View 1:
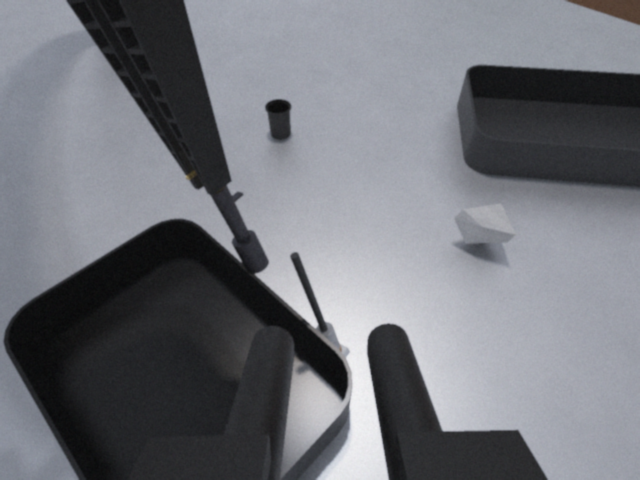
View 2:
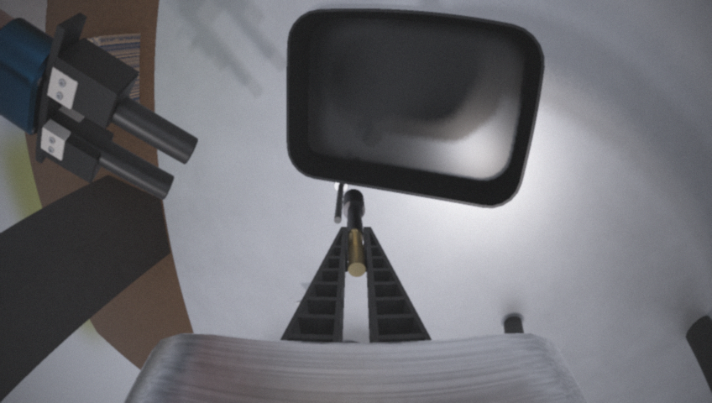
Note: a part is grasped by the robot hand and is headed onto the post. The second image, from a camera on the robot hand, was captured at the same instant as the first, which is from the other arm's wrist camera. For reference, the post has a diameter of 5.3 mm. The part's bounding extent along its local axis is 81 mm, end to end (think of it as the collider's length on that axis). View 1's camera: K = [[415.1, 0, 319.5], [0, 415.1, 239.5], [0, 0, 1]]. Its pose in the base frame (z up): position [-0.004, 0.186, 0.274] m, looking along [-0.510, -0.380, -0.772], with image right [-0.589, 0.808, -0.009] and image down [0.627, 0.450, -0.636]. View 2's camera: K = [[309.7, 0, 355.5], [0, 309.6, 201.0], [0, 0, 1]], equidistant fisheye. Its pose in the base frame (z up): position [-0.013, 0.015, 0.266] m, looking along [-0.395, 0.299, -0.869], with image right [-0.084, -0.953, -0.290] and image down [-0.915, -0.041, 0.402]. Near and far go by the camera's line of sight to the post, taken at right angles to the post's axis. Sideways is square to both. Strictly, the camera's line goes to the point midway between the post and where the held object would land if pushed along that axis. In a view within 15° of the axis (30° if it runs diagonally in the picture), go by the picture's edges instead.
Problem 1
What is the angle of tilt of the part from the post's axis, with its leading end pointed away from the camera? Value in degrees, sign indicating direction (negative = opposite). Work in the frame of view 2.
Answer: 1

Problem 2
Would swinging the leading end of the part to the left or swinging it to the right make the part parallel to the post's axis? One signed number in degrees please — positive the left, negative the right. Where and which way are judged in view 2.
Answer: -1

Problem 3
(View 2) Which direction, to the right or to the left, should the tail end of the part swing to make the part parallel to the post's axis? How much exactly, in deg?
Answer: left, 1 degree

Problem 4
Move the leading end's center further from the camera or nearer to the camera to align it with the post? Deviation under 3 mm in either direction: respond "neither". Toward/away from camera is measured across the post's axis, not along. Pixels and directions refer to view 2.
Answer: further
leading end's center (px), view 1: (257, 265)
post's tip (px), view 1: (294, 255)
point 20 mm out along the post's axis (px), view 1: (283, 227)
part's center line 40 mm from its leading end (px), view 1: (227, 208)
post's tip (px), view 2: (337, 220)
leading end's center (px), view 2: (353, 198)
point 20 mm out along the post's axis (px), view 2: (336, 234)
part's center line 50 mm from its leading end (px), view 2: (355, 234)
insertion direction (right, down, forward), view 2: [-0.01, -0.40, 0.92]
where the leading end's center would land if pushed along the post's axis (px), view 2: (353, 196)
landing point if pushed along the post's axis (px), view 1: (259, 268)
